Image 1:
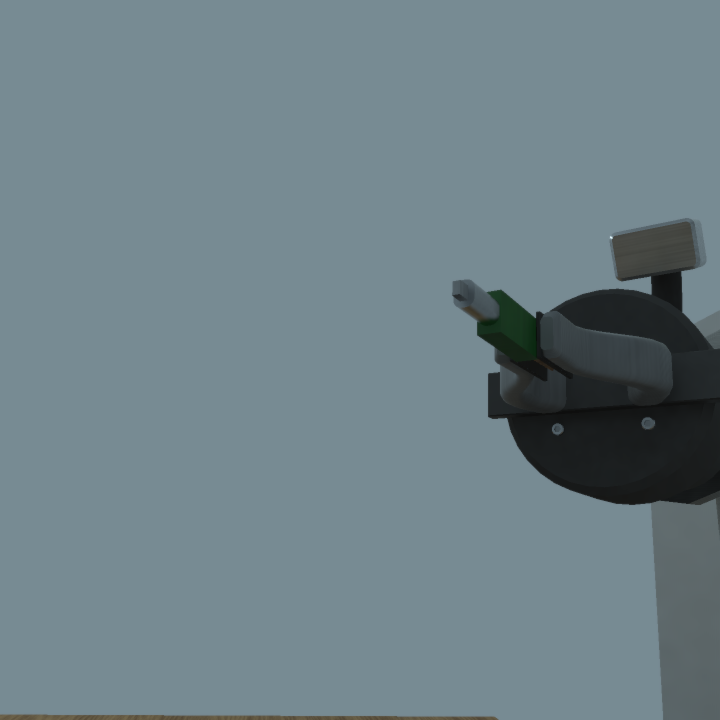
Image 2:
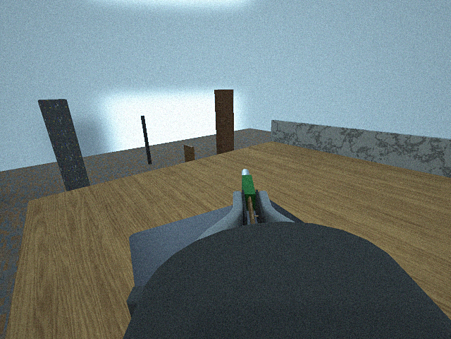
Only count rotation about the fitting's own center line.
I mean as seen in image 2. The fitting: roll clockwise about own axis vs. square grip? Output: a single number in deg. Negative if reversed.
0
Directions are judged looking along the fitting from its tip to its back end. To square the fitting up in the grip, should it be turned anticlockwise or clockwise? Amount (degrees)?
0°
